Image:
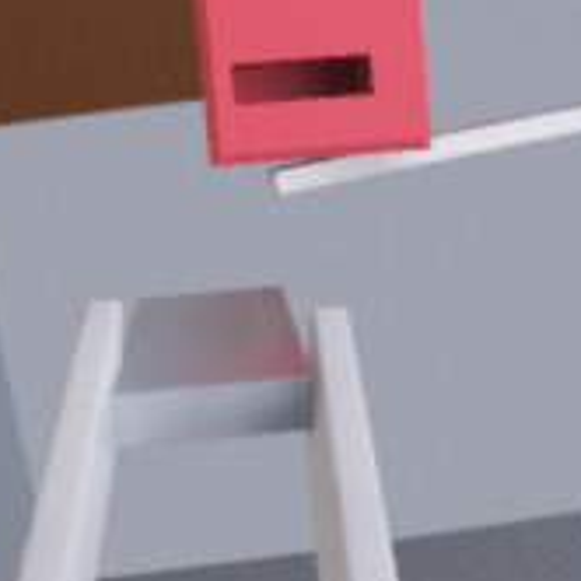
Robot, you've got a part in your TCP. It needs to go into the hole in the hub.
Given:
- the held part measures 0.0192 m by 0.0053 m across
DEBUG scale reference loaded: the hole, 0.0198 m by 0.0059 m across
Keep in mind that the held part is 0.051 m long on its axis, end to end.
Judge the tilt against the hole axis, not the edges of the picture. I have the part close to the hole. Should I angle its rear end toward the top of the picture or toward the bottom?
Top

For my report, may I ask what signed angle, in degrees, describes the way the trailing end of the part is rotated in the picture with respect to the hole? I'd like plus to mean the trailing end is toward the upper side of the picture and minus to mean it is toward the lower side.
-2°

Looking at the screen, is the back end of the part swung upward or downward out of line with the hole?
downward

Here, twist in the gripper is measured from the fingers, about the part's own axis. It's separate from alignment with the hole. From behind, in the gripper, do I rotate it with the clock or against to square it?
with

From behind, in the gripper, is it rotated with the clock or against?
against

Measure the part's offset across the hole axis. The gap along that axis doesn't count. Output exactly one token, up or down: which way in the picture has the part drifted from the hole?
down

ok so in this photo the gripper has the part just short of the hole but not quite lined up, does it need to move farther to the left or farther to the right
farther to the right

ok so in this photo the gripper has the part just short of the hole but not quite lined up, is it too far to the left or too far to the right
too far to the left
